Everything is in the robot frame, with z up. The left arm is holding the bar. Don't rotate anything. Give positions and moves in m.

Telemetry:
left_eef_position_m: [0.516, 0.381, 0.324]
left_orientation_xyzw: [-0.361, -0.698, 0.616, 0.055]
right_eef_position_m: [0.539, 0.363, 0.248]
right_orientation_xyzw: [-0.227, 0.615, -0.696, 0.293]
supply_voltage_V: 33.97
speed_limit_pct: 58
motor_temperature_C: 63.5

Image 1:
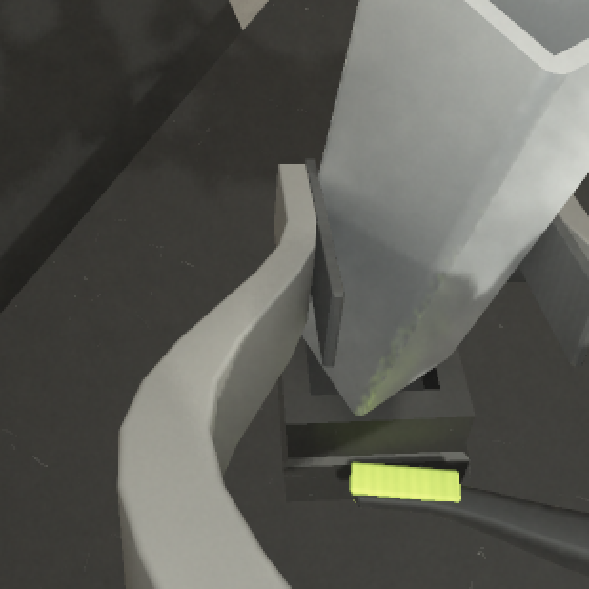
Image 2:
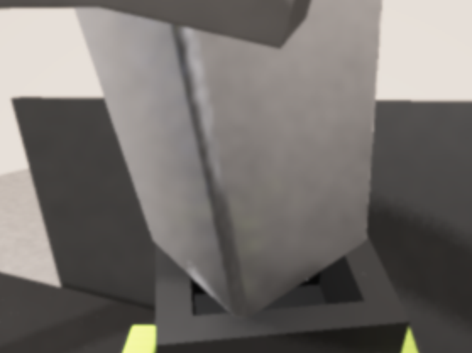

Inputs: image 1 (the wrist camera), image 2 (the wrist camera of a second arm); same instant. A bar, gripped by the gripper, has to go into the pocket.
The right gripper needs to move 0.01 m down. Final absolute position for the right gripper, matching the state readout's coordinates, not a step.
[0.539, 0.363, 0.238]
